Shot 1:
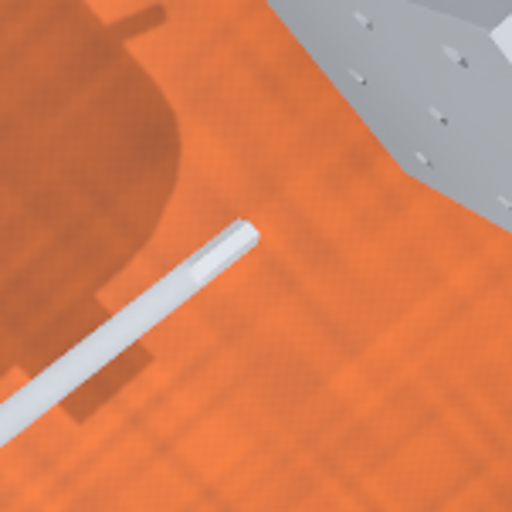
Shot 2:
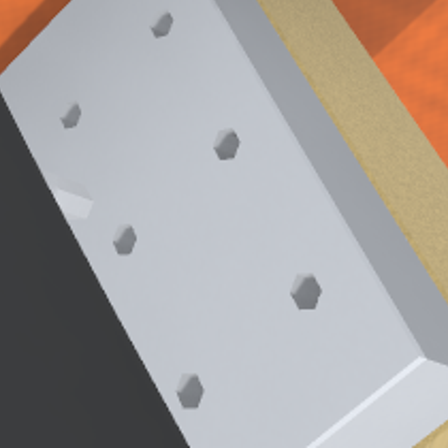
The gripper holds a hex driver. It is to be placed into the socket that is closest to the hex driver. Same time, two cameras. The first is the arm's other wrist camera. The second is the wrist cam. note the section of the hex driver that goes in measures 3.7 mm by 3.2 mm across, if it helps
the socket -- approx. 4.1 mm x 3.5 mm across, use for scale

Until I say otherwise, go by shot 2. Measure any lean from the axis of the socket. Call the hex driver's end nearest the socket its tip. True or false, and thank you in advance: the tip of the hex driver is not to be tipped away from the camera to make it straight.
True

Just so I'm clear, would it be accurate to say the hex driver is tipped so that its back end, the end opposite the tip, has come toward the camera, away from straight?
Yes

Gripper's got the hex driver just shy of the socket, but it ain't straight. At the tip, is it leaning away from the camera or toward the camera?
Away

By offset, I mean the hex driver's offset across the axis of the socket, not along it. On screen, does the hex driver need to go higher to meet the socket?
No

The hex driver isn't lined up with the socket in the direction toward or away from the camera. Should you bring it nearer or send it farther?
Nearer

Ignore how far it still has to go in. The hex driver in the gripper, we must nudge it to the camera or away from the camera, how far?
To the camera, 4 mm.
